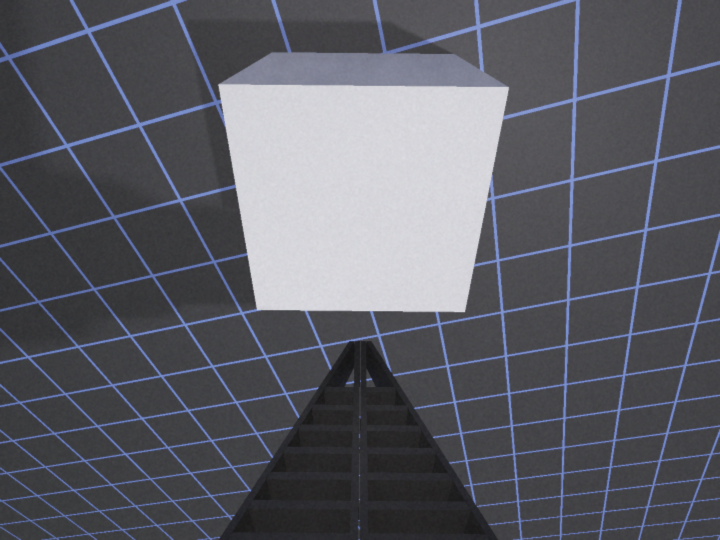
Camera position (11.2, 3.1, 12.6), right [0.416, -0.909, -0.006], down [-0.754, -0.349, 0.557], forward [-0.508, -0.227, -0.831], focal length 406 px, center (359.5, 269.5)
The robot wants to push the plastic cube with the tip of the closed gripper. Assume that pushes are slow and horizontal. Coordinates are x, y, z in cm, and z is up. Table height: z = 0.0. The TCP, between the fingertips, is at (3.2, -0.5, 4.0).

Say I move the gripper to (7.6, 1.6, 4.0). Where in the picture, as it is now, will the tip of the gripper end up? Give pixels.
(359, 203)

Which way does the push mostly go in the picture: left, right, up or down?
up

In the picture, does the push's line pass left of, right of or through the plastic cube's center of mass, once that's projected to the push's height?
Through it

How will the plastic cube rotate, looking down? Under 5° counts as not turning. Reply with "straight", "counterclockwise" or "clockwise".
straight

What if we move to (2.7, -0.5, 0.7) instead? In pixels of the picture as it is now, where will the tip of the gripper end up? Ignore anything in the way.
(354, 298)

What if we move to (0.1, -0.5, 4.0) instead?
(321, 414)

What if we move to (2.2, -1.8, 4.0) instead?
(383, 387)

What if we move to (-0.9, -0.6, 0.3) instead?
(323, 353)

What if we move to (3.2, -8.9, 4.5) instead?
(590, 441)

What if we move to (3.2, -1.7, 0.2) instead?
(389, 291)

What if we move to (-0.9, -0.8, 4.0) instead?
(320, 434)
